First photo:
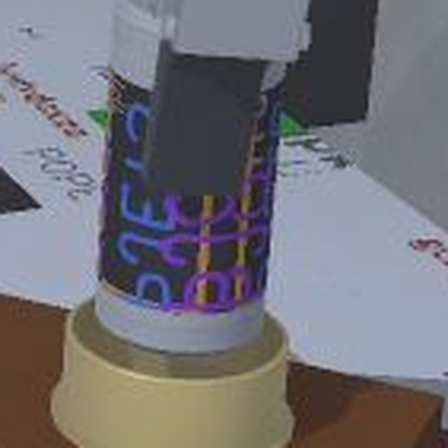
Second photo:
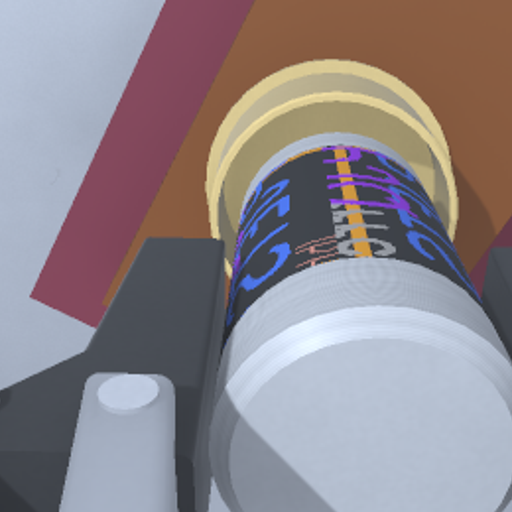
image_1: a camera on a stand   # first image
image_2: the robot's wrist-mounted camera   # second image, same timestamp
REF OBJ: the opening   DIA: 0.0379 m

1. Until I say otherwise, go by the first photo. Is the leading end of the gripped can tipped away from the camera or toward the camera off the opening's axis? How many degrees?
0°
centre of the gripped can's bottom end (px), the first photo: (177, 324)
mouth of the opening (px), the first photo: (176, 330)
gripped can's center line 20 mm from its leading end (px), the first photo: (185, 226)
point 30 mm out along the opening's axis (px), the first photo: (187, 183)
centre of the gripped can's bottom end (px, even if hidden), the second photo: (334, 223)
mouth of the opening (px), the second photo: (333, 220)
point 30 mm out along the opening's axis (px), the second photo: (346, 298)
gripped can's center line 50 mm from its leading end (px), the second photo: (359, 383)
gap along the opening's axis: 1.3 mm
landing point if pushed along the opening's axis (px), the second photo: (333, 221)
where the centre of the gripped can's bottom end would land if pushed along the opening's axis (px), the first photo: (177, 330)
